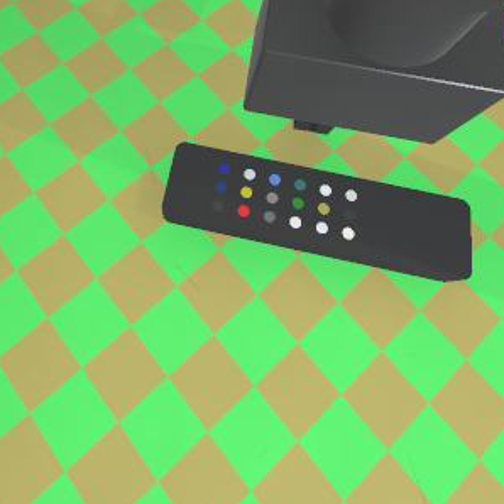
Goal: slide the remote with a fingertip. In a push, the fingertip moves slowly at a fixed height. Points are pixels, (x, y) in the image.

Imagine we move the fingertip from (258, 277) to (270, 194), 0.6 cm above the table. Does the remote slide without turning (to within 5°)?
No.

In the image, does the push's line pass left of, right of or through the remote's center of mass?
Left of it
